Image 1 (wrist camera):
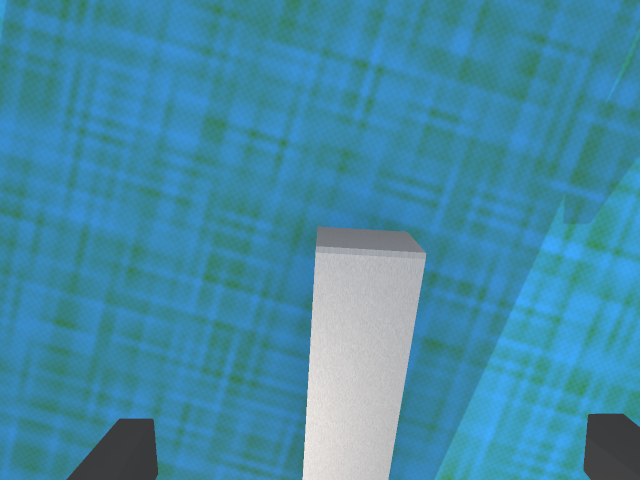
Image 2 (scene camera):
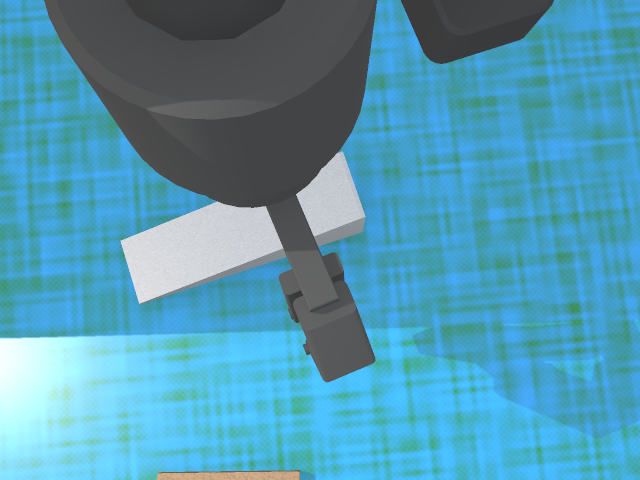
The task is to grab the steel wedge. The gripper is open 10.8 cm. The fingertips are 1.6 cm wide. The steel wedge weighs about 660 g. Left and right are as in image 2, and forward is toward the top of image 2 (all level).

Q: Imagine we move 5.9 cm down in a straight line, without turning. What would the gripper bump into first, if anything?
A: Nothing
